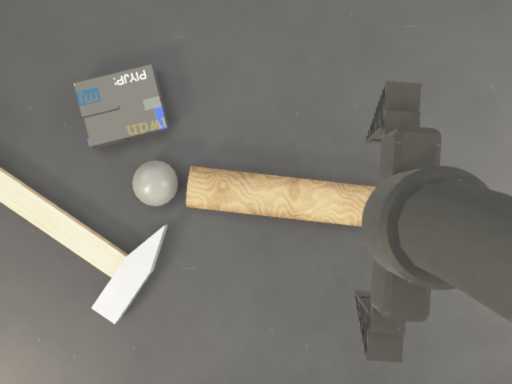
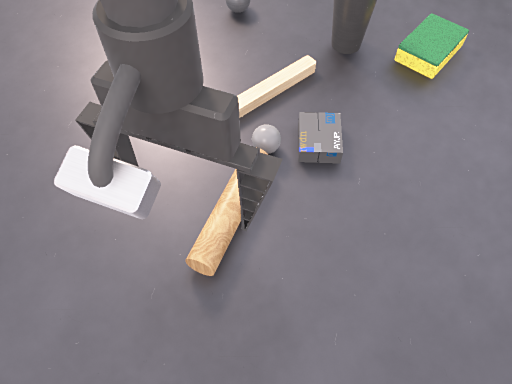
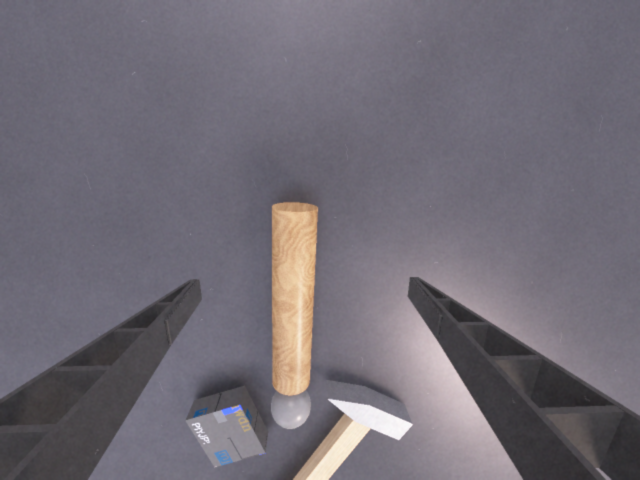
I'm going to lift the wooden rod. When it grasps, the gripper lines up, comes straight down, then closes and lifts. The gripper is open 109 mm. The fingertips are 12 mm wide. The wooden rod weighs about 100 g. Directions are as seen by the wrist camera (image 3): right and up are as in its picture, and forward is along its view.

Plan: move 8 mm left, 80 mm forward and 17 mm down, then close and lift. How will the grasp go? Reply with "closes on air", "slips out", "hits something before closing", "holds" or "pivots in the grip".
slips out
